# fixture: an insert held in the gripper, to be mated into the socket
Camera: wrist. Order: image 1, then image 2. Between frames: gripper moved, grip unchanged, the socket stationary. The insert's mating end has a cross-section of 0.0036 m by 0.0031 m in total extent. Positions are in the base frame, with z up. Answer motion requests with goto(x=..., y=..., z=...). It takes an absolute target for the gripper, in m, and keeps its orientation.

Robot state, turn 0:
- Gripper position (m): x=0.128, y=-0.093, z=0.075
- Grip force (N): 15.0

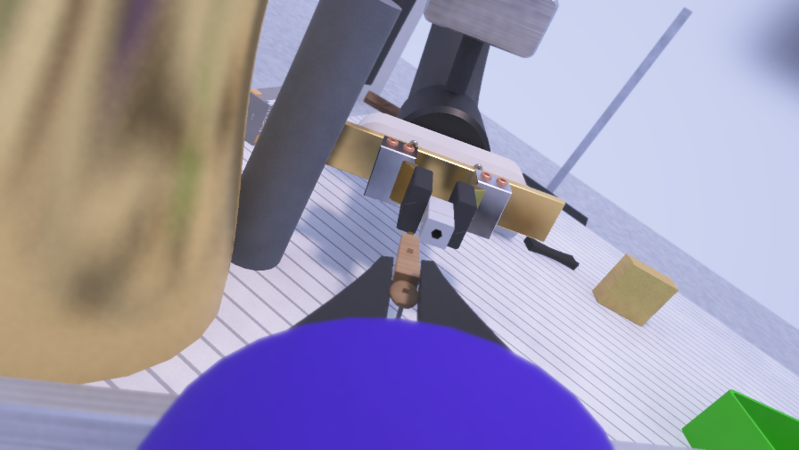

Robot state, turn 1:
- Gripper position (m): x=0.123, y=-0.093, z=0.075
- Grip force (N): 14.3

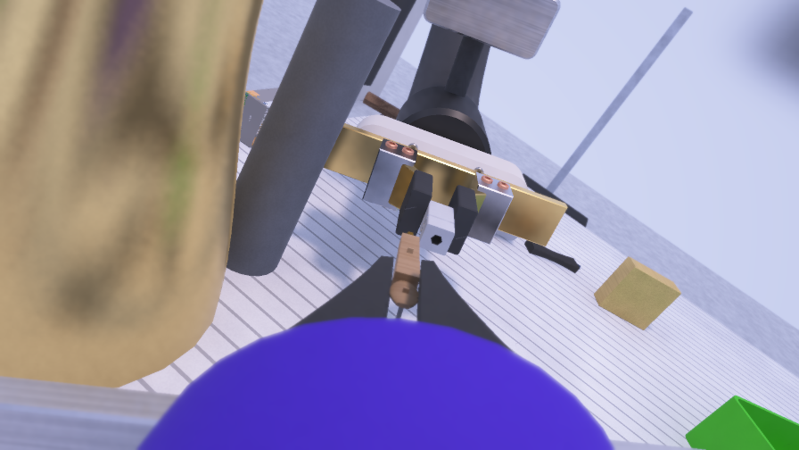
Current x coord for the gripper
0.123

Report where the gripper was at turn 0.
x=0.128, y=-0.093, z=0.075
